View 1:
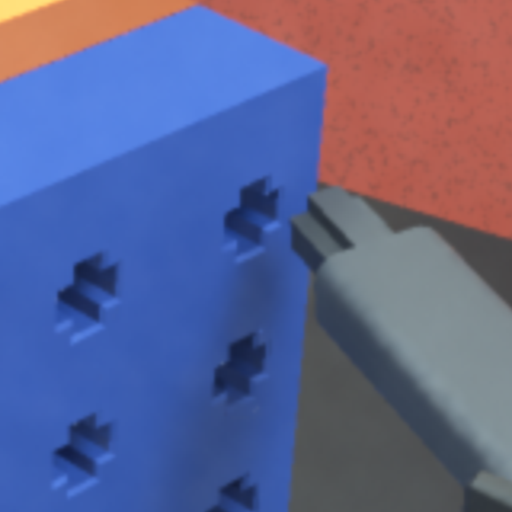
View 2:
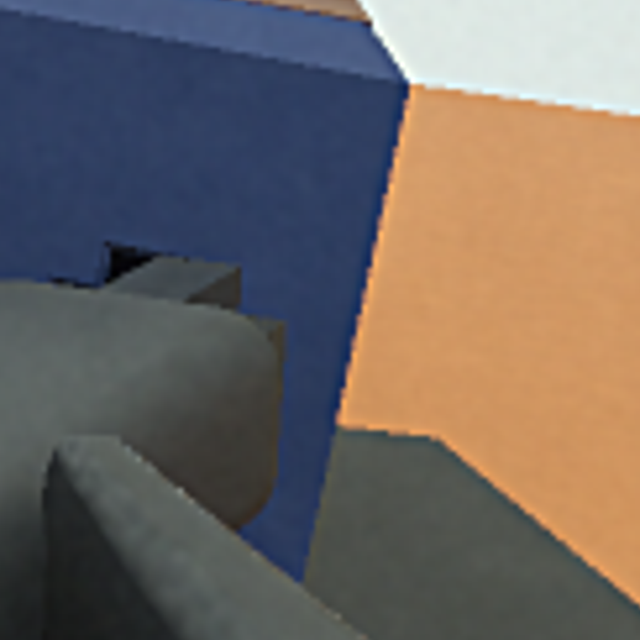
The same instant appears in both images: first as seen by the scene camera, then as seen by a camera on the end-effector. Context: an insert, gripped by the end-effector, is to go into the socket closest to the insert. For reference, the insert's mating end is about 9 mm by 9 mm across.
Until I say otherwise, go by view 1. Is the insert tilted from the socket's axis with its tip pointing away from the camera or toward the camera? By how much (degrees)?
Away, 15°
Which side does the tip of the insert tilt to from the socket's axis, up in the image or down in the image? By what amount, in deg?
Up, 13°
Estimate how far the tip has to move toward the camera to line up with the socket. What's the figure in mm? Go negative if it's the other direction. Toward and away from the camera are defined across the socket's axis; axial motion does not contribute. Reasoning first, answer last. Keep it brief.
View 1: tip at (323, 220), socket at (253, 219)
View 2: tip at (199, 346), socket at (136, 344)
Let g be the gap along the axis, d the offset away from view 1's camera, and s the offset downward in view 1
s ≈ -3.6 mm
In view 1 it looks 7.3 mm out along the axis: 0.82 g + 0.57 d = 7.3
In view 2 it looks 3.1 mm across the axis (right is positive): 0.61 d - 0.79 s = 3.1
Solving: g = 8.6 mm, d = 0.4 mm
So: +0.4
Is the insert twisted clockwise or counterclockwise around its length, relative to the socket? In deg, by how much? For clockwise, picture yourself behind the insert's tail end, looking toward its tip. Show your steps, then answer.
Across its tip, its midline runs from (290, 231) to (356, 209)
Matched to the socket, that would run from (290, 226) to (355, 214)
So it's rolled about 8° counterclockwise
So: Counterclockwise, 8°
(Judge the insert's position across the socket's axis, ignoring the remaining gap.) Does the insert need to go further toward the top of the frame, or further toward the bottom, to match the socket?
Further toward the bottom
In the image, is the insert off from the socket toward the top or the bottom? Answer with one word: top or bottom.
top
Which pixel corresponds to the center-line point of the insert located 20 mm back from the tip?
(406, 309)
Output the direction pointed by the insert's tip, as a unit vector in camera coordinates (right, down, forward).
[-0.42, -0.58, 0.69]
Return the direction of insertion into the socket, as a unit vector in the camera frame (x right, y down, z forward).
[-0.71, -0.45, 0.54]
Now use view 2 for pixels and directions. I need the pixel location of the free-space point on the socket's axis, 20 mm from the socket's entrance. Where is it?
(146, 451)
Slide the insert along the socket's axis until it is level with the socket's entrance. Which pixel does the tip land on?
(191, 305)
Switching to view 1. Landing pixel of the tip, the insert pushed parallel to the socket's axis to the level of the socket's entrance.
(269, 192)
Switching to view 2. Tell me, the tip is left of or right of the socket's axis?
Right
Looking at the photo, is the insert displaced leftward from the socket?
No
